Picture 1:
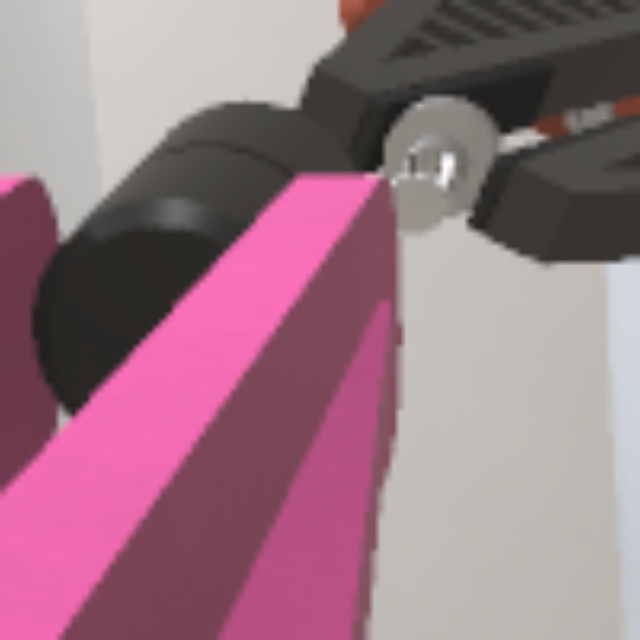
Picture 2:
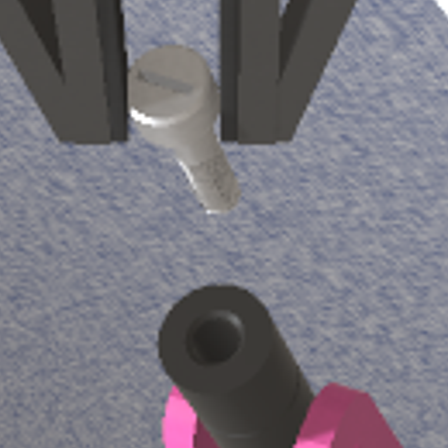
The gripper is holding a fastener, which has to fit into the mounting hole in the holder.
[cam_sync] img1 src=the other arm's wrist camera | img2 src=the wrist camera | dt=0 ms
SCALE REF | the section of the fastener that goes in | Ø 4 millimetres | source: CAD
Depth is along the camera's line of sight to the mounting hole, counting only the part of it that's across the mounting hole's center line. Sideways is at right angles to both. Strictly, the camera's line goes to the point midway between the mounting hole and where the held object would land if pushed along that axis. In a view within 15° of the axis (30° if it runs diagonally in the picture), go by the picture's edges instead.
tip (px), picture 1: (414, 203)
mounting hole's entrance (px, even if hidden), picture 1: (251, 214)
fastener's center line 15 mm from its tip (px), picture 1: (439, 162)
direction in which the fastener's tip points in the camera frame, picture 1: [0.00, 0.19, -0.98]
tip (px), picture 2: (220, 195)
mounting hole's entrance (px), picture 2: (214, 338)
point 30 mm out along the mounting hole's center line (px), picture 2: (130, 206)
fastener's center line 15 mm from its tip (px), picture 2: (178, 109)
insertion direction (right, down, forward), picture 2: [0.24, 0.28, 0.93]
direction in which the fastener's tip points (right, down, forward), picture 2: [0.23, 0.30, 0.93]
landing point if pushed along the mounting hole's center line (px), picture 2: (283, 311)
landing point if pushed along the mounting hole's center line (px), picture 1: (363, 304)

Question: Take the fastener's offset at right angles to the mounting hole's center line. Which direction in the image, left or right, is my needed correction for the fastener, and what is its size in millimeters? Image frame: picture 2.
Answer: Left, 7.5 mm

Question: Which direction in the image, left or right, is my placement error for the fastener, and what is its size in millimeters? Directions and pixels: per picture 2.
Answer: Right, 7.5 mm

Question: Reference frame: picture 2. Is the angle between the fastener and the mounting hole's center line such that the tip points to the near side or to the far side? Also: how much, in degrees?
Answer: near side, 1°

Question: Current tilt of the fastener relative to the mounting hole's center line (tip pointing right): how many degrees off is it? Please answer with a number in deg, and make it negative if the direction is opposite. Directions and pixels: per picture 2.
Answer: -1

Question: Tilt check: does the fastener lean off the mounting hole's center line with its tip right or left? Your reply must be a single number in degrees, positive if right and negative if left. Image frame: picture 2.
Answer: -1

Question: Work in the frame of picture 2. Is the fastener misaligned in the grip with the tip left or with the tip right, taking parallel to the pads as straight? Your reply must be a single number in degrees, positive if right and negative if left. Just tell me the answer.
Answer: +13

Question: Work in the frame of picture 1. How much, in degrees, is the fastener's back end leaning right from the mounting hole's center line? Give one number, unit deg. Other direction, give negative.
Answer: +1
